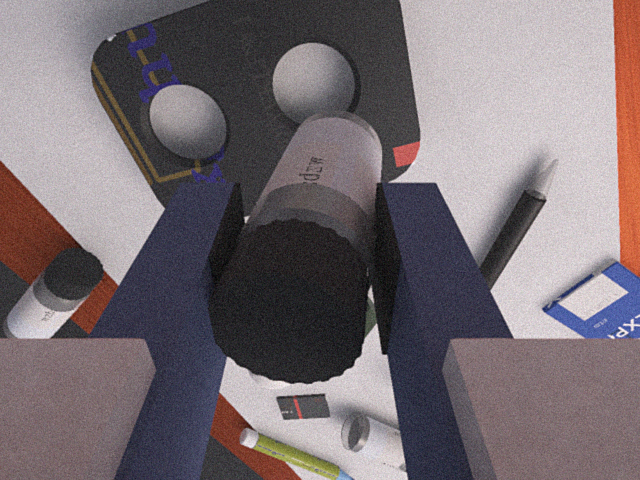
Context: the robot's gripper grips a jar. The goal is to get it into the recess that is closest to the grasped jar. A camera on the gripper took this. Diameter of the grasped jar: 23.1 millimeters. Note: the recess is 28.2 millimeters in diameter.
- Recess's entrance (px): [313, 89]
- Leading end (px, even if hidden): [336, 152]
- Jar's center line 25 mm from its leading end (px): [322, 201]
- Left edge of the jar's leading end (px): [300, 147]
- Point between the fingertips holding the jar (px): [309, 229]
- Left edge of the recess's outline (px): [271, 86]
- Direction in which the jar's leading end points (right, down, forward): [0.15, -0.58, 0.80]
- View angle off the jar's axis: 24°
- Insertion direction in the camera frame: [0.03, -0.58, 0.81]
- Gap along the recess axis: 43.3 mm
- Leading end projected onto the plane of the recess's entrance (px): [336, 101]
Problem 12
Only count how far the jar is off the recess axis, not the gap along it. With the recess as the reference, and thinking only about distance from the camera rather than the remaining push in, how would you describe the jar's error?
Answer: Further from the camera than the target
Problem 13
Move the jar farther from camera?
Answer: No
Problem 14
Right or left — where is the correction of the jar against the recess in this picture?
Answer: Left
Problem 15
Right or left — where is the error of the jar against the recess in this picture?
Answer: Right
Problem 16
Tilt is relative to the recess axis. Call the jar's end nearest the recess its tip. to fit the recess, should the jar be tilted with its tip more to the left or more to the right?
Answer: left
